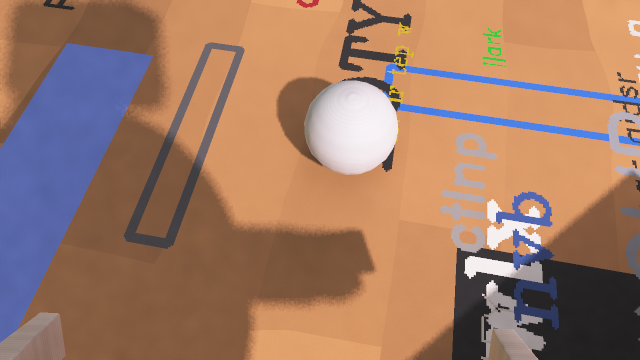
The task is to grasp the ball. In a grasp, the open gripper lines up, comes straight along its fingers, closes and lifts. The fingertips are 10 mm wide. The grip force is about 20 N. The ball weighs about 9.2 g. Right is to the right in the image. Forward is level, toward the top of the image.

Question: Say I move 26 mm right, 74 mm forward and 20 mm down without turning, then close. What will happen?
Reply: It's held firmly, and lifts cleanly.
